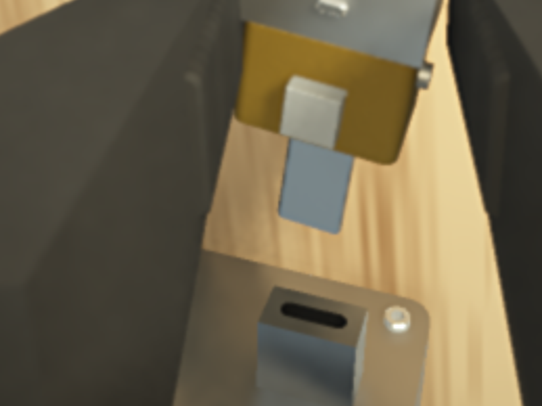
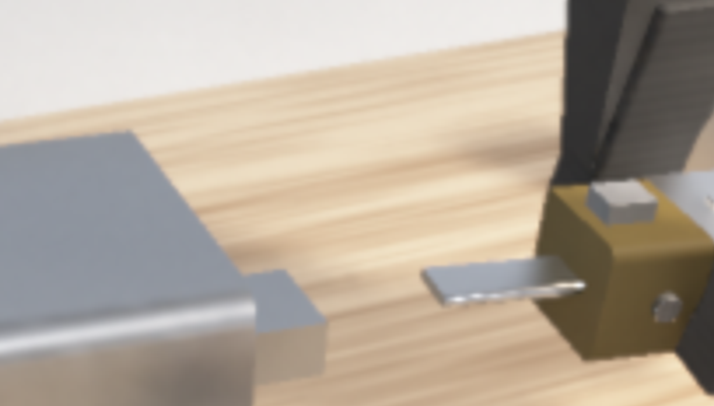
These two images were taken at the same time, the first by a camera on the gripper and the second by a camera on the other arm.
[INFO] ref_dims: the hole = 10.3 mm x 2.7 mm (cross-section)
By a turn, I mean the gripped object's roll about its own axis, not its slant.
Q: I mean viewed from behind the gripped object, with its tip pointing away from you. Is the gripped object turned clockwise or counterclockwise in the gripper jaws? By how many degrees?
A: 15° clockwise
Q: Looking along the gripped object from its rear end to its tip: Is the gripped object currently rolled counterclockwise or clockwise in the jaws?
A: clockwise
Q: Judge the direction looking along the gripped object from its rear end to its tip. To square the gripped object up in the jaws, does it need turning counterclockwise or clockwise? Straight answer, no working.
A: counterclockwise
